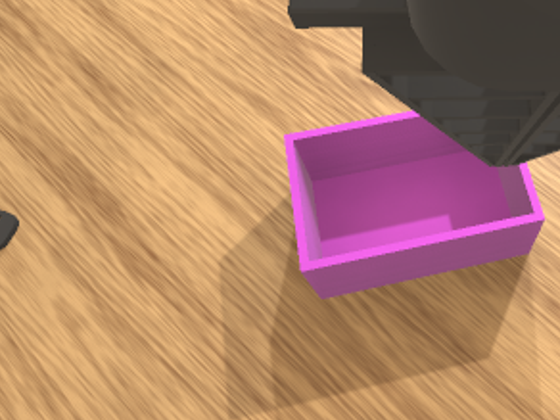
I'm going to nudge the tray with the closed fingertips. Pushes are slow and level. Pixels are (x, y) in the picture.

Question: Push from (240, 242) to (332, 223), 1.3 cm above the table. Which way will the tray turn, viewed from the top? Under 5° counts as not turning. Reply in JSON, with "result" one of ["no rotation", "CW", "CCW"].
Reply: {"result": "no rotation"}
